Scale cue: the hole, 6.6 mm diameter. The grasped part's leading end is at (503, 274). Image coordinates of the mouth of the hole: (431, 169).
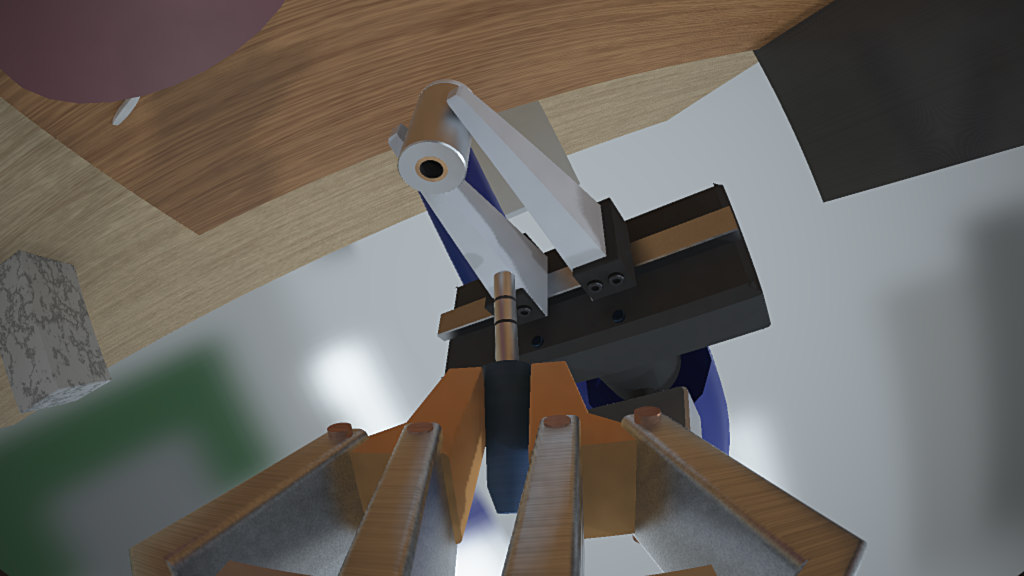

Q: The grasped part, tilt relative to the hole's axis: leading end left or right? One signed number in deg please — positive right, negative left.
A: -5
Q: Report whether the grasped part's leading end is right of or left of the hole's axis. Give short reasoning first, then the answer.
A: Leading end at (503, 274), hole at (431, 169)
Gap along the axis ≈ 10.4 mm
Pushed straight in, it lands at (505, 248)
Its miss has a component of 82.5 px right
Scale that way ≈ 3.44 px/mm
Offset = 82.5 / 3.44 = 24.0 mm
So: Right
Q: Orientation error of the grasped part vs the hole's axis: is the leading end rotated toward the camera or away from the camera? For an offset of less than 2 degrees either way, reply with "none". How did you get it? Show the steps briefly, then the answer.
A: Leading end at (503, 274)
50 mm back along its center line: (510, 440)
If it were straight, that would be at (497, 435)
The difference has a component of 6.3 px away from the camera
At about 1.28 px/mm, that's 6.3 / 1.28 = 4.9 mm
Its rear end leans asin(4.9 / 50) = 6° that way, so its leading end points toward the camera
So: Toward
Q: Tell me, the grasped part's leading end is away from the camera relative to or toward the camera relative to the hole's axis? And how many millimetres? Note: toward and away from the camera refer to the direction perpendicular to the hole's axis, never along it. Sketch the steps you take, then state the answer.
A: Leading end at (503, 274), hole at (431, 169)
Gap along the axis ≈ 10.4 mm
Pushed straight in, it lands at (505, 248)
Its miss has a component of 69.8 px away from the camera
Scale that way ≈ 2.44 px/mm
Offset = 69.8 / 2.44 = 28.6 mm
So: 28.6 mm away
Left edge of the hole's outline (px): (419, 168)
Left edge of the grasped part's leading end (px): (496, 273)
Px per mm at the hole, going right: 3.7
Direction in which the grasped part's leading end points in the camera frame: [-0.05, -0.86, 0.50]
